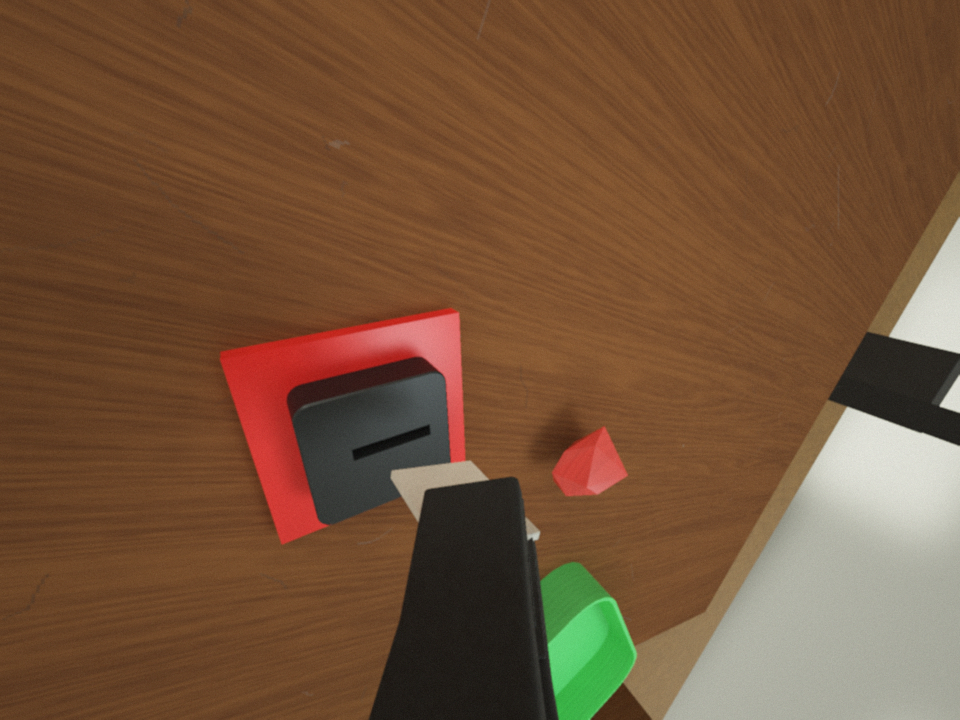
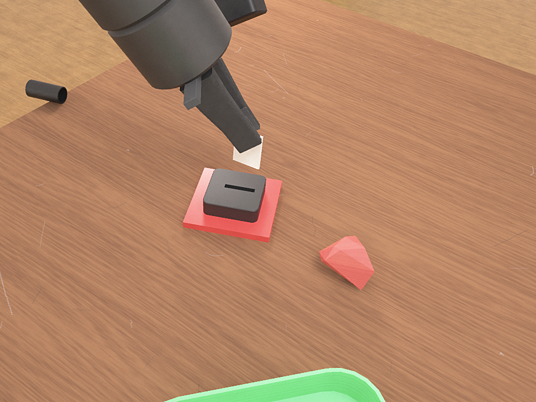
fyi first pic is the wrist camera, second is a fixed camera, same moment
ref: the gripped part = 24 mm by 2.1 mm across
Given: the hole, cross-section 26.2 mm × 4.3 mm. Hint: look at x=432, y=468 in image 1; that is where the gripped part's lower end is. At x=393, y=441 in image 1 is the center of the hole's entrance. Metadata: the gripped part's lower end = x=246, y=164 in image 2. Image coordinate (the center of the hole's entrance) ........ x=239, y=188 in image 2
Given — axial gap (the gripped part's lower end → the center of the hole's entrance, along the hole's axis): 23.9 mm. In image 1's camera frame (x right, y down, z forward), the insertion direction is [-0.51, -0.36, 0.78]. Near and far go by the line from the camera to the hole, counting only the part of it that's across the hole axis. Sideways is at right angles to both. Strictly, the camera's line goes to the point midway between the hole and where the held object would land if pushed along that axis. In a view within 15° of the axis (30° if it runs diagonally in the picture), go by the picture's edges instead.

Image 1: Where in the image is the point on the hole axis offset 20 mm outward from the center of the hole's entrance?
x=416, y=478
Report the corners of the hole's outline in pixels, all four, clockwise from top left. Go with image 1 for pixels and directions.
x=351, y=450, x=429, y=424, x=430, y=434, x=353, y=461
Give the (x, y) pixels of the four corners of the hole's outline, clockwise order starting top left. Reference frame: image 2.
x=225, y=184, x=255, y=189, x=254, y=192, x=224, y=187
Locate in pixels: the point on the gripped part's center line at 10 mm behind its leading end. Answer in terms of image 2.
x=247, y=154
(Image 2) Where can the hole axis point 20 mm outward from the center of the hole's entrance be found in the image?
x=240, y=170
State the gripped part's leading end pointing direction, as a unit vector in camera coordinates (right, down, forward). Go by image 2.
[-0.10, 0.75, 0.66]
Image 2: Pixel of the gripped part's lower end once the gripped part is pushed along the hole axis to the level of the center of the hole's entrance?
x=244, y=185
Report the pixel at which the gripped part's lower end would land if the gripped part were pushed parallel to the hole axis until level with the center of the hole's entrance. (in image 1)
x=402, y=425
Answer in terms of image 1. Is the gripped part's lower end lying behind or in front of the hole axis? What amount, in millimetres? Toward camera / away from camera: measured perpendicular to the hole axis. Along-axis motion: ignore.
3.3 mm in front
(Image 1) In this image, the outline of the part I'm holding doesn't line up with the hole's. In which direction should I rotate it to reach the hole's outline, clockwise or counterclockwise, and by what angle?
Counterclockwise, 16°.
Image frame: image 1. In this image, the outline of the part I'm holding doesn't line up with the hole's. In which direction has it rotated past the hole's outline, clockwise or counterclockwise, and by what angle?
Clockwise, 16°.
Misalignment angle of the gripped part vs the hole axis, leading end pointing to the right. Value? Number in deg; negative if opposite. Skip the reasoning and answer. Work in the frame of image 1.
-2
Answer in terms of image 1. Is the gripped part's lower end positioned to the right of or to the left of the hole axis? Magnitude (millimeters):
5.1 mm right
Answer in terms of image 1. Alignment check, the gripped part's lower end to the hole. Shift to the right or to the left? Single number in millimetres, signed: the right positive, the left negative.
-5.1
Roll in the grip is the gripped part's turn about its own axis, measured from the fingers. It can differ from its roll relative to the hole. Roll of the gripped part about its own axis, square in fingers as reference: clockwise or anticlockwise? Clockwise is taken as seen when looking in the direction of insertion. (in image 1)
Clockwise
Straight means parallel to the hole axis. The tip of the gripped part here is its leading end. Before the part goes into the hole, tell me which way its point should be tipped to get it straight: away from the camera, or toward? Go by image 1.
Toward
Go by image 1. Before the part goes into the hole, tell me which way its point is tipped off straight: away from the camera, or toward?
Away
